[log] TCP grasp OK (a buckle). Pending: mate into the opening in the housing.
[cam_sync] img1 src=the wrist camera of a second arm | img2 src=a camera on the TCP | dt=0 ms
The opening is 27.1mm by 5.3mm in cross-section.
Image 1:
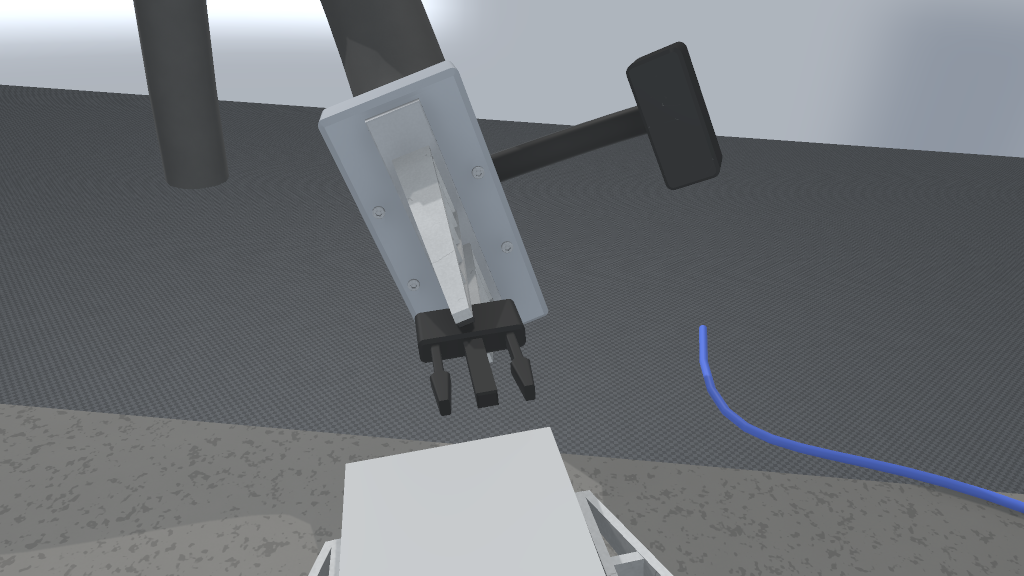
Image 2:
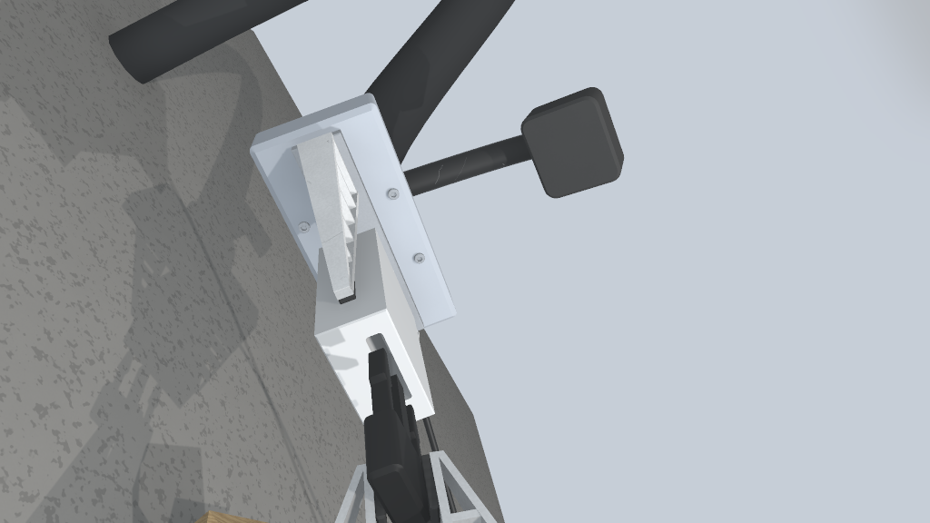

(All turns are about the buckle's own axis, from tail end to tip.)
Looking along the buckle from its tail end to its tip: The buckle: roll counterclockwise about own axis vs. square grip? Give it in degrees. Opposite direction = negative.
15
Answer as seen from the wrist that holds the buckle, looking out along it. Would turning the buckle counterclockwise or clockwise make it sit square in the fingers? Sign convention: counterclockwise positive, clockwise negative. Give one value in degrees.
-15
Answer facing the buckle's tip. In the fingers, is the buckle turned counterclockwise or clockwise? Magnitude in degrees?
clockwise, 15°
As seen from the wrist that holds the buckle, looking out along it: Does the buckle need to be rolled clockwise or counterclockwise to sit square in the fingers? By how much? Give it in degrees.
clockwise, 15°
